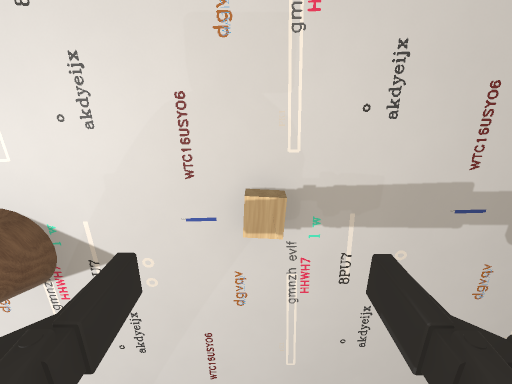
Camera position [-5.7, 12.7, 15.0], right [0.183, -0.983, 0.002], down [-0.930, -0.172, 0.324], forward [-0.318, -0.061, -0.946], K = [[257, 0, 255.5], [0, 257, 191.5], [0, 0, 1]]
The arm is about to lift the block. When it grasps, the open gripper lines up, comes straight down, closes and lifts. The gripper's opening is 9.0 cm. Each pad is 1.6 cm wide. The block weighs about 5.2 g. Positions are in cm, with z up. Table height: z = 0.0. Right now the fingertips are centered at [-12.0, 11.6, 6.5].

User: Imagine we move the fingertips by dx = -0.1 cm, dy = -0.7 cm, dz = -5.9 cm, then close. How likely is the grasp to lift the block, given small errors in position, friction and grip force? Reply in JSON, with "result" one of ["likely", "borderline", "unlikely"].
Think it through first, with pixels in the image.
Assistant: Open fingertips: [191, 216] and [338, 216]
Their height above the table: 0.6 cm
Way in: clear.
The fingers overlap it by 0.8 cm from their tips.
Width at the pads: 2.4 cm
Once gripped, the pads press on it head-on.
Weight: about 5.2 g
Center of mass: [264, 213], 0.2 cm horizontally from the middle of where it's gripped
The pads can hold that.
Answer: {"result": "likely"}

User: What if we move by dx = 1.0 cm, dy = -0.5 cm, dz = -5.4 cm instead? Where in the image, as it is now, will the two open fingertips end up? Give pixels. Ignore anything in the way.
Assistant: [189, 202] and [344, 203]

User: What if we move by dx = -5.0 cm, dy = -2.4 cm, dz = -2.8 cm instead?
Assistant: [200, 321] and [359, 322]

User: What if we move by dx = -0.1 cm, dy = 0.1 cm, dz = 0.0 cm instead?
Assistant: [137, 275] and [365, 276]

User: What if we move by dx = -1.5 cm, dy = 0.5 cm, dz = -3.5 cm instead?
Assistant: [157, 254] and [323, 255]

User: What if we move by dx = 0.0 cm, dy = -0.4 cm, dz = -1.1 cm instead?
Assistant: [159, 258] and [365, 259]

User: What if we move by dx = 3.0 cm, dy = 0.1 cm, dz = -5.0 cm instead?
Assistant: [179, 168] and [345, 169]

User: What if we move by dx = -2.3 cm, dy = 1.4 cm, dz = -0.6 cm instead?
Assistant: [111, 303] and [315, 303]
